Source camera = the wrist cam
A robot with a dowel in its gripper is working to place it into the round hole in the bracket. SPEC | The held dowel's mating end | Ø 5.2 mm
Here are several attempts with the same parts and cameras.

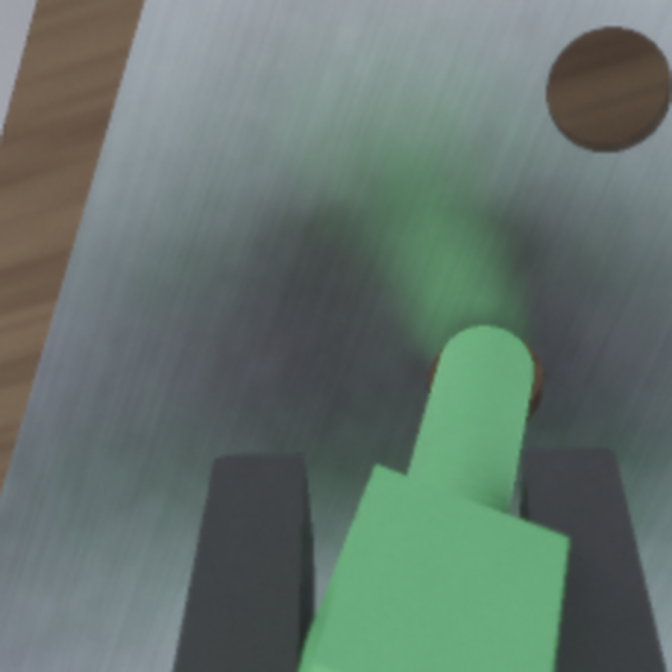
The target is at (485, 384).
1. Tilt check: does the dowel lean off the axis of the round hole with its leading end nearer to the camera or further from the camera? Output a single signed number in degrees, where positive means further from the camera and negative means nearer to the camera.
1
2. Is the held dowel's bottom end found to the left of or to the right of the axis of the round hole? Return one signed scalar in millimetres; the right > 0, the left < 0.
0.1
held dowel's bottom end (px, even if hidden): (486, 366)

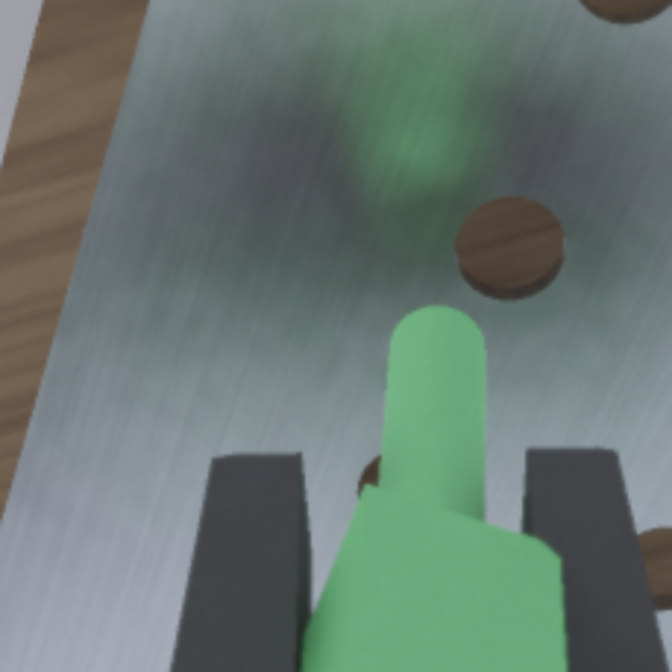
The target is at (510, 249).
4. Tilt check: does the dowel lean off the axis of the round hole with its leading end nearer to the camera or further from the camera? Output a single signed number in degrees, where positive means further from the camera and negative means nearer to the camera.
0
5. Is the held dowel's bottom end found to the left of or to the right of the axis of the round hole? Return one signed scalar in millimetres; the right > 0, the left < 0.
-4.5
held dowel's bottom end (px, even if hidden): (437, 345)

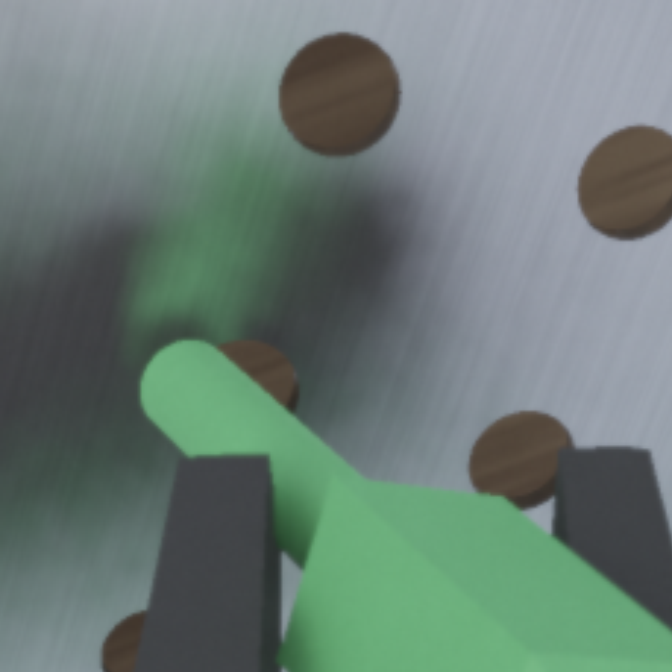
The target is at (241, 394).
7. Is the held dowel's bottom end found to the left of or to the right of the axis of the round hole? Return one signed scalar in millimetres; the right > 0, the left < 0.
-2.9
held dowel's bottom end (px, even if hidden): (181, 382)

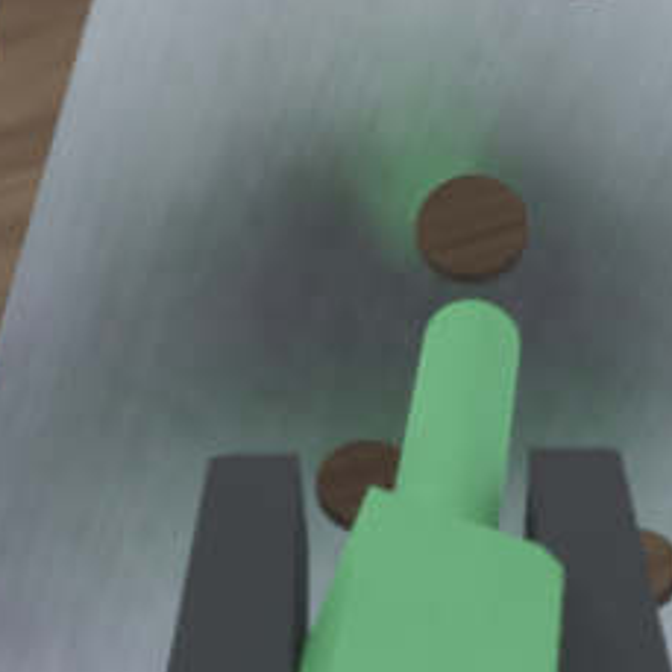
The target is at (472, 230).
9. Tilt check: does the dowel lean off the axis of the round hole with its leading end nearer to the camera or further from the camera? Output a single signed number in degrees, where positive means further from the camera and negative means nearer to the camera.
-5
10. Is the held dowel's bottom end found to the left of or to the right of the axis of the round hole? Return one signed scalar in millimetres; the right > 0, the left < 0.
-0.5
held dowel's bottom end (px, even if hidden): (472, 339)

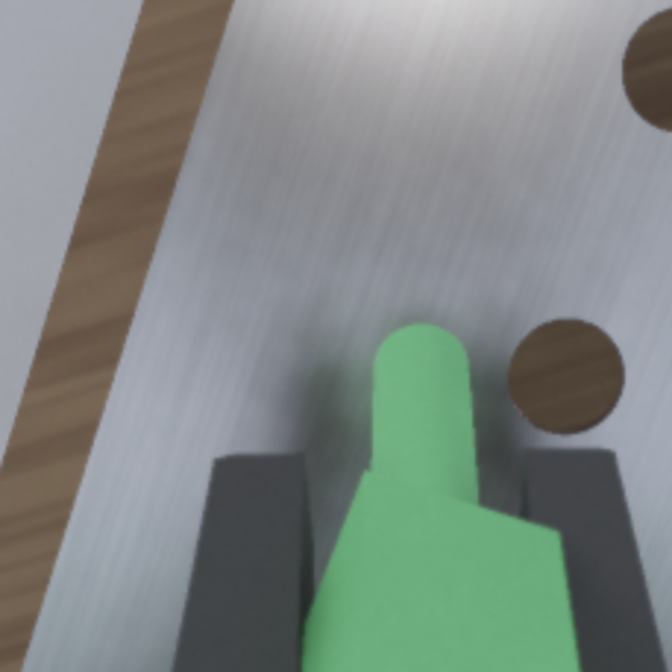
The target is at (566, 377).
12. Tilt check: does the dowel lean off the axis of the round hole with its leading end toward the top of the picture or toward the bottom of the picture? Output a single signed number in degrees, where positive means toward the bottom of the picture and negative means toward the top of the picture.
-16
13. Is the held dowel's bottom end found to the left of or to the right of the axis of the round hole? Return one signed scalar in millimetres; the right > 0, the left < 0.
-8.1
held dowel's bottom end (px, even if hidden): (421, 364)
